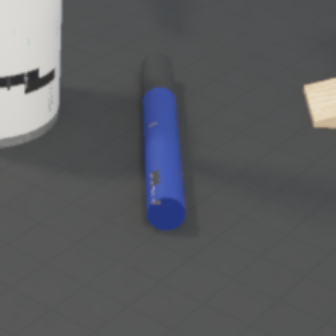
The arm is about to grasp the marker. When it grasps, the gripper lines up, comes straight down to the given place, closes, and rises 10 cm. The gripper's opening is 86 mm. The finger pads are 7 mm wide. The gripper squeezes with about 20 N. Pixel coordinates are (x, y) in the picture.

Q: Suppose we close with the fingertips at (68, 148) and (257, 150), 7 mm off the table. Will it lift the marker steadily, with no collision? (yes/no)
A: yes
